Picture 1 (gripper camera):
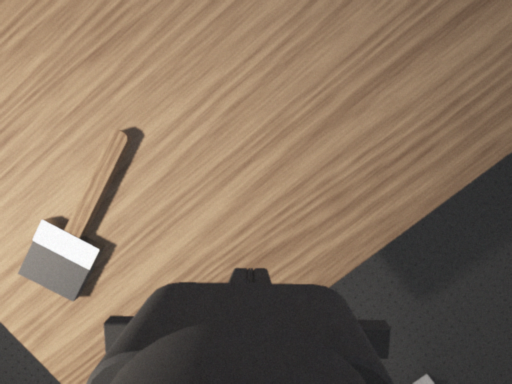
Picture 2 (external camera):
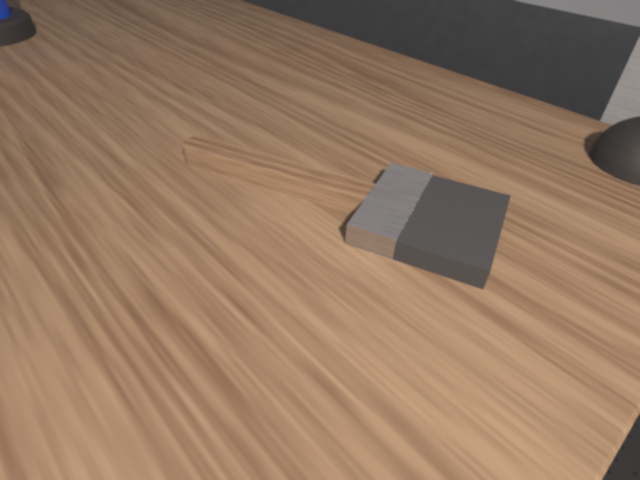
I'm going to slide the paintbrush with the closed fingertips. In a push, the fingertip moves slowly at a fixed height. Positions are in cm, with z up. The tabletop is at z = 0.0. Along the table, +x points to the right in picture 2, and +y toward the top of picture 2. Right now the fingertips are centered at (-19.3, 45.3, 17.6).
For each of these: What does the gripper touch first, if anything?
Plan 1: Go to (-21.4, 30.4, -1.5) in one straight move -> The table
